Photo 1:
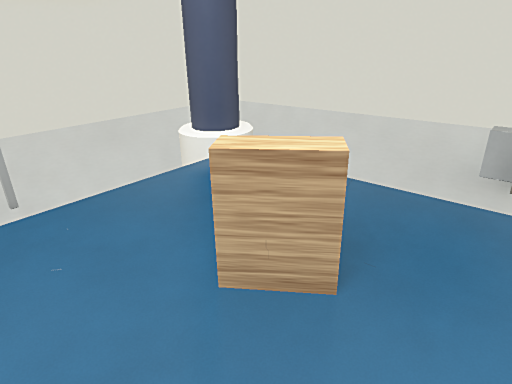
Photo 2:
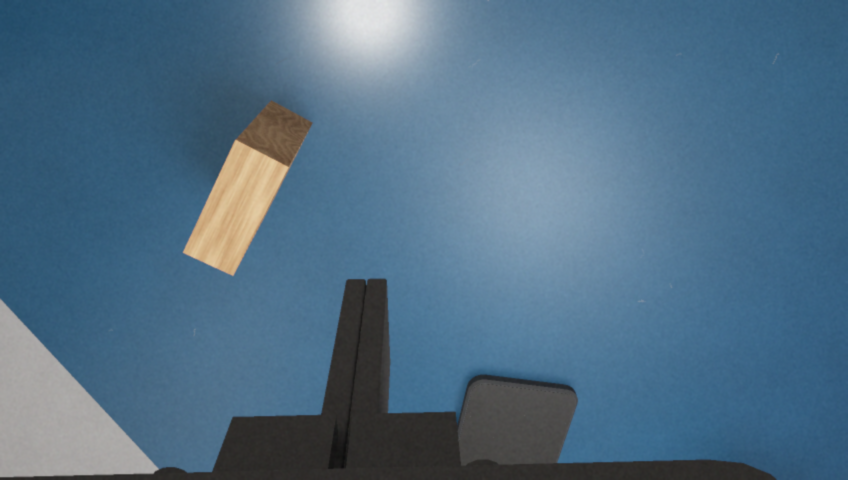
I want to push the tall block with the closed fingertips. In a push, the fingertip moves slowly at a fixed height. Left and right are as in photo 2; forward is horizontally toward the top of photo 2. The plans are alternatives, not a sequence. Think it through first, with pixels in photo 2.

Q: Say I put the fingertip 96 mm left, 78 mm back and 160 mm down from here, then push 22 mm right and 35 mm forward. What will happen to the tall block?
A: Center of mass: [253, 182]
Path: [199, 281] to [234, 217]
The line of the push goes through the center of mass.
That leaves almost no lever to turn it.
Answer: It slides along with almost no turn.

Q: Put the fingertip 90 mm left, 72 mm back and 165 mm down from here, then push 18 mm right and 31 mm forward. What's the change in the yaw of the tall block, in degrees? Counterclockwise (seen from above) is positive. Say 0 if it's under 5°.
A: Center of mass: [253, 182]
Path: [213, 266] to [241, 209]
The line of the push goes through the center of mass.
That leaves almost no lever to turn it.
Answer: 0
